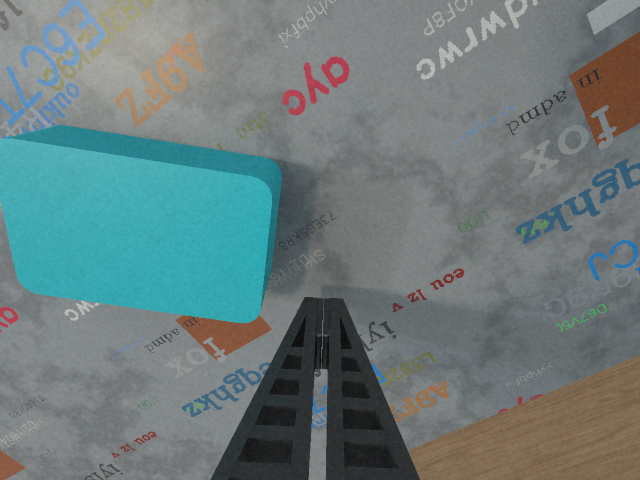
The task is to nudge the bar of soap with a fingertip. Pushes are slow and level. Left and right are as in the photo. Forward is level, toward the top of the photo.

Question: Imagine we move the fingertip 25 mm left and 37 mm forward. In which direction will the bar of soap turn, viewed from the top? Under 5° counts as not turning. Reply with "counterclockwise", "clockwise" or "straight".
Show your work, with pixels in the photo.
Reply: The push goes from [323, 314] to [247, 220].
In the photo, it goes mostly up.
The center of mass is at [153, 225].
The push's line passes right of the center of mass.
Pushing up, right of the center of mass, turns it counterclockwise.
Answer: counterclockwise
